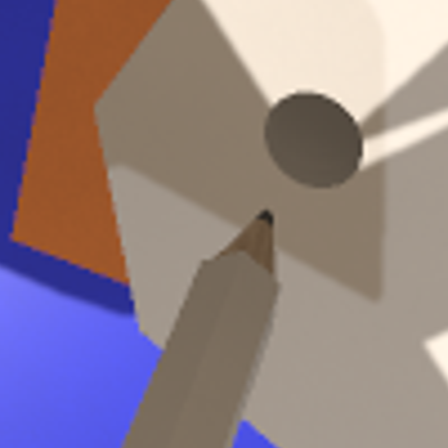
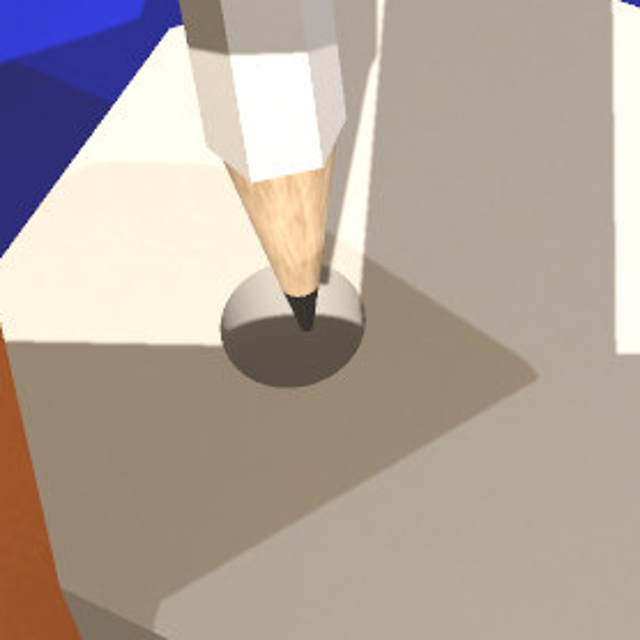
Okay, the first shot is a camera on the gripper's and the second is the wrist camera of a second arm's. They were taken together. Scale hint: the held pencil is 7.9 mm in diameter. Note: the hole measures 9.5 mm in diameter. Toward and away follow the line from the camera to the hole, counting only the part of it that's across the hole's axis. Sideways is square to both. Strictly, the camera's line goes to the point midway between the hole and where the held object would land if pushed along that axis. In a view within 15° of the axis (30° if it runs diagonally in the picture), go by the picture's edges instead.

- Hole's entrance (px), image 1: [313, 140]
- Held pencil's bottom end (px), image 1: [267, 213]
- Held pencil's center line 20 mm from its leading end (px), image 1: [230, 312]
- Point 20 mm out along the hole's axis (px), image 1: [255, 251]
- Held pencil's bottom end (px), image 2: [306, 326]
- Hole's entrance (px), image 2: [293, 322]
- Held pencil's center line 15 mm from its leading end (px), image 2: [280, 155]
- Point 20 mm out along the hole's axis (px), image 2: [263, 145]
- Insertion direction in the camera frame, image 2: [0.01, 0.66, 0.75]
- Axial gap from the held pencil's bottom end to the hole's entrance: 7.1 mm
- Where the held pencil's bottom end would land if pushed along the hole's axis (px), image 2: [315, 382]
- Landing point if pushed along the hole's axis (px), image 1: [287, 175]
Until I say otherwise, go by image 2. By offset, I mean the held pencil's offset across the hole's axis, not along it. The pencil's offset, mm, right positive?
0.8 mm
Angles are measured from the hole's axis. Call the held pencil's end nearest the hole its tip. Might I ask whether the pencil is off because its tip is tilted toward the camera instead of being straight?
Yes
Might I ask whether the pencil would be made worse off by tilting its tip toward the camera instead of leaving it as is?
Yes
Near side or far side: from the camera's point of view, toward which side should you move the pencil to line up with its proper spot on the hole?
Far side
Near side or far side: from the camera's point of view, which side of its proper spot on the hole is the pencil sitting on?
Near side
